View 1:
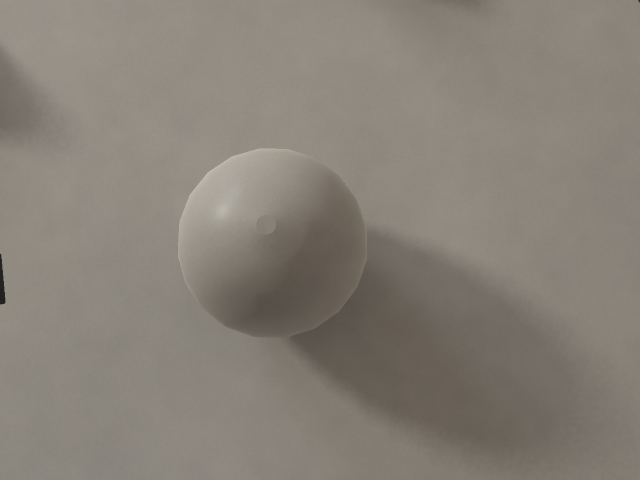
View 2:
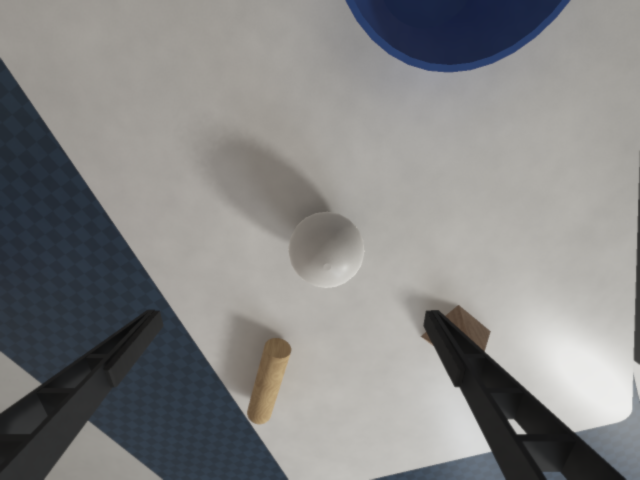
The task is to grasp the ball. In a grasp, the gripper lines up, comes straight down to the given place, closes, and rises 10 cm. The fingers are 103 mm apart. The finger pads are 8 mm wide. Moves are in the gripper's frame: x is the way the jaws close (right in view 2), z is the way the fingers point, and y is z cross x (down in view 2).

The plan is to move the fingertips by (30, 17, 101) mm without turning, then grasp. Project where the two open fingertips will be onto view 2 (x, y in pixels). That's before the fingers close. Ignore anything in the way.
(276, 250) and (415, 251)

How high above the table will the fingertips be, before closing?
34 mm

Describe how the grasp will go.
It's held firmly, and lifts cleanly.

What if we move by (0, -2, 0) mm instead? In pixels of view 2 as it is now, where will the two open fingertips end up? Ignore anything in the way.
(161, 314) and (424, 314)

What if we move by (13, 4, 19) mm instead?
(213, 299) and (437, 299)

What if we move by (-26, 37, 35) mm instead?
(161, 332) and (347, 332)

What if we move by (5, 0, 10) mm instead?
(186, 303) and (428, 303)
